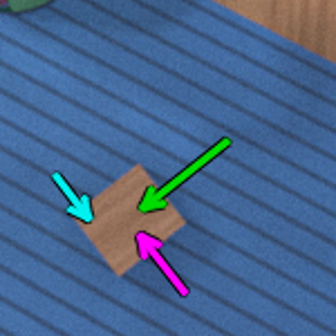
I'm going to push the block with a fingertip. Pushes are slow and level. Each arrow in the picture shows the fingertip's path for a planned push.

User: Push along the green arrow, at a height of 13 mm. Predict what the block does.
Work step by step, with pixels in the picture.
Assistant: The push goes from (226, 141) to (143, 207).
In the picture, it goes mostly left.
The center of mass is at (128, 220).
The push's line passes through the center of mass.
Pushing left, through the center of mass, slides it with almost no turn.
Answer: It slides along with almost no turn.
